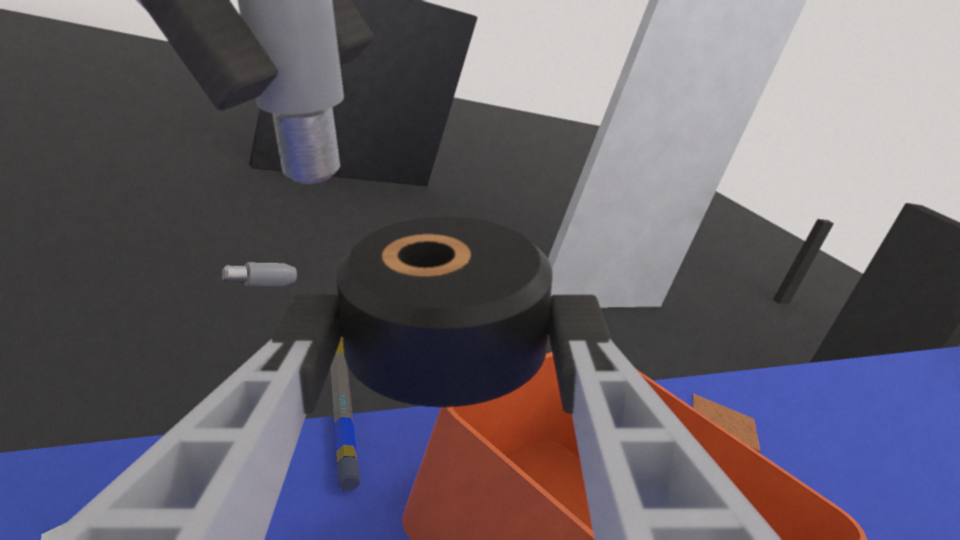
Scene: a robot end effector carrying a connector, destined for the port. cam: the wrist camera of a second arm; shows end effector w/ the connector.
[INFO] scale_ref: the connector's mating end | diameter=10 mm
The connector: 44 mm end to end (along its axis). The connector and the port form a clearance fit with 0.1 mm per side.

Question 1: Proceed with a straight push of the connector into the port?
No. Swing the connector's back end 2° to the right and 3° further from the camera, pivoting on its tip. Move the connector 19.0 mm to the right and 12.6 mm nearer to the camera. Then slide it straight in.
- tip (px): (312, 175)
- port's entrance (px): (426, 254)
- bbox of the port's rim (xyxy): [397, 241, 455, 268]
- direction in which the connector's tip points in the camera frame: [0.01, 0.84, 0.54]
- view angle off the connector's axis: 66°
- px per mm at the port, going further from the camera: 2.7
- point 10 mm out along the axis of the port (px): (425, 202)
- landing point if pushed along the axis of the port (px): (318, 229)
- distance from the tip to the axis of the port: 22.8 mm
